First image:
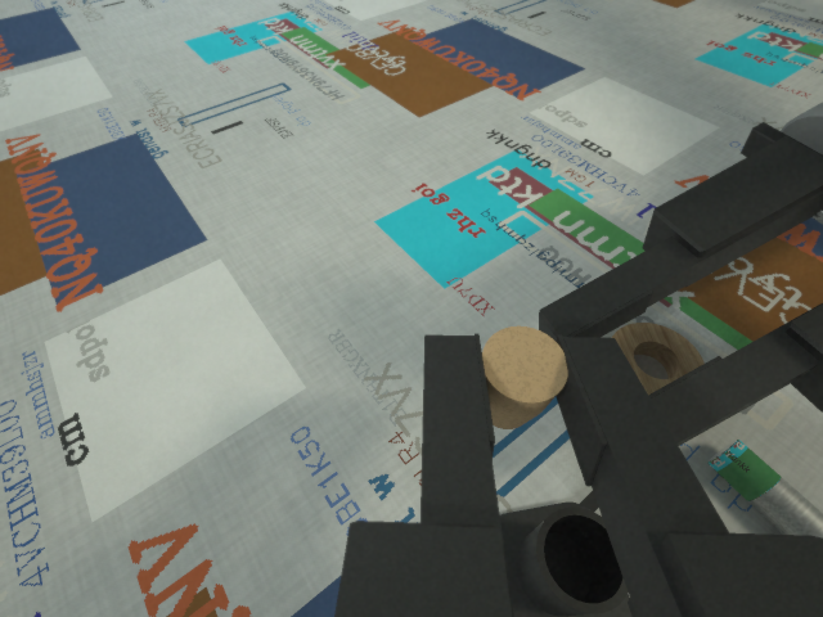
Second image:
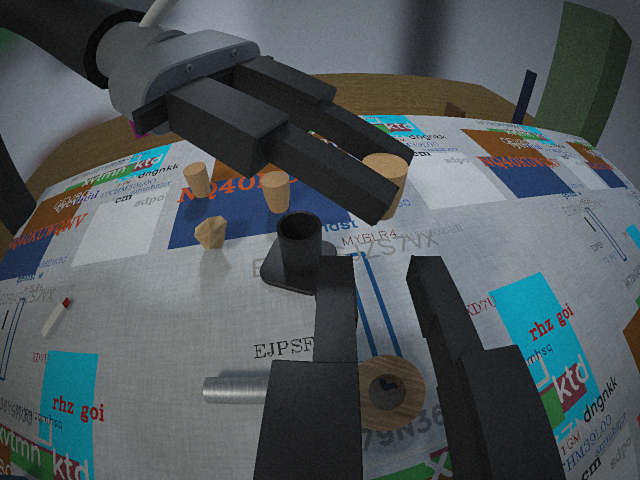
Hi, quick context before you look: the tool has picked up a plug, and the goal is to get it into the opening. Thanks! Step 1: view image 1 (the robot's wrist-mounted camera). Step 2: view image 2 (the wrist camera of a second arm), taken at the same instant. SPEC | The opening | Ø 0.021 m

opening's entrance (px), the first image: (583, 556)
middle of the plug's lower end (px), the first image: (504, 404)
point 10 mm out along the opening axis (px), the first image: (595, 551)
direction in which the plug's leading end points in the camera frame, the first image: [0.00, 0.56, 0.83]
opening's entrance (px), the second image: (298, 225)
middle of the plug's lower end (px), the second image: (380, 210)
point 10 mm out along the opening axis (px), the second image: (297, 212)
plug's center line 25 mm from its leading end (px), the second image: (384, 170)
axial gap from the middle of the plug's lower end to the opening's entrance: 12.3 mm
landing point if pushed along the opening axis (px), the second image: (376, 226)
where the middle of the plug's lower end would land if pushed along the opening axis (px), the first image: (499, 419)
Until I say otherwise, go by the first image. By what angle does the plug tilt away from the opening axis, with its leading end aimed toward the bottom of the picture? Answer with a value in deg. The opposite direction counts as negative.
-2.7
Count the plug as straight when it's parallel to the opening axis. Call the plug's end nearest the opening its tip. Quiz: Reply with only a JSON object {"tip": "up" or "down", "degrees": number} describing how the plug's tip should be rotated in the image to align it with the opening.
{"tip": "down", "degrees": 2.7}
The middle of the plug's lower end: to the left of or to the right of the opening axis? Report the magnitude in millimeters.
left, 18.1 mm
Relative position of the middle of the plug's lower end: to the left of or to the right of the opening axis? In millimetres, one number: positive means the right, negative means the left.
-18.1
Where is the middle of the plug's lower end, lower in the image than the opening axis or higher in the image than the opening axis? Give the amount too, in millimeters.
higher, 39.2 mm
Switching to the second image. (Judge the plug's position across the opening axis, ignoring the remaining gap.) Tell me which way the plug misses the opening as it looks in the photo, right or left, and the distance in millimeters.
Right, 43.1 millimeters
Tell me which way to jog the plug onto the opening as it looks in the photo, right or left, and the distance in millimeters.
Left, 43.1 millimeters
